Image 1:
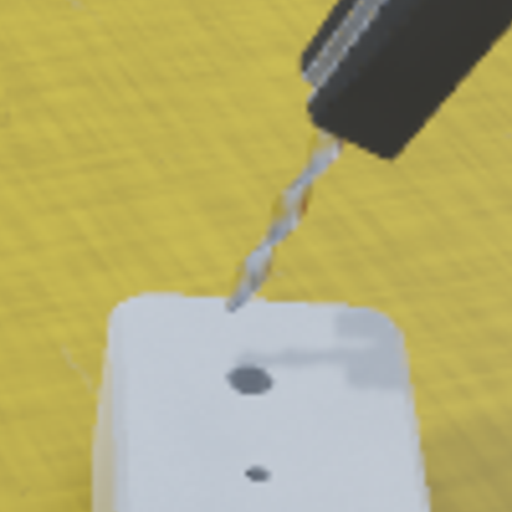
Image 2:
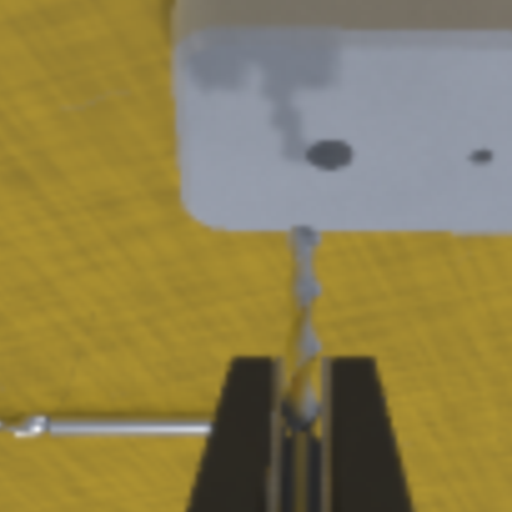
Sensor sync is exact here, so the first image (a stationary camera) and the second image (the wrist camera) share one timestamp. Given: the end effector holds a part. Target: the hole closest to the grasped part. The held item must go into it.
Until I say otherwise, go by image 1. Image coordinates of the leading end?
(233, 304)
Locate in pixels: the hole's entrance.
(249, 380)
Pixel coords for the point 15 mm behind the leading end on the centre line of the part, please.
(297, 193)
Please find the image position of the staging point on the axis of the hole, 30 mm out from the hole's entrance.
(290, 145)
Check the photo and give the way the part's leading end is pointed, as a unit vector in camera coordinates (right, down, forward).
[-0.30, 0.72, 0.63]
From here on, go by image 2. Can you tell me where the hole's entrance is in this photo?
(330, 155)
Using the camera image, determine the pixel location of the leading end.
(305, 232)
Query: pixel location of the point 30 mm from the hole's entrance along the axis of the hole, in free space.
(335, 405)
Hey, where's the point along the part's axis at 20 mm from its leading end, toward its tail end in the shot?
(303, 358)
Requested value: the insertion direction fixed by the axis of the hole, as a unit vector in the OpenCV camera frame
[-0.01, -0.87, 0.49]
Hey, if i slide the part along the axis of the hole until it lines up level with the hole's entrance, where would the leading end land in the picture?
(305, 170)
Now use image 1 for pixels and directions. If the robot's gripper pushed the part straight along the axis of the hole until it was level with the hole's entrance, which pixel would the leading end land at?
(223, 364)
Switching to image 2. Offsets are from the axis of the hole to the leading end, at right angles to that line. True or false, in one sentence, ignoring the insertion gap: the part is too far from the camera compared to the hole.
True, it is too far from the camera.
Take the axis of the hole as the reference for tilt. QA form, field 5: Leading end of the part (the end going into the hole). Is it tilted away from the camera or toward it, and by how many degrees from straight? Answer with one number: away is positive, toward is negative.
18.2°
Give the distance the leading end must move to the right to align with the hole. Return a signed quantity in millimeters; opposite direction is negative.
2.6
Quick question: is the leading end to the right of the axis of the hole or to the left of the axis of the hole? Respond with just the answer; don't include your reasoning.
left
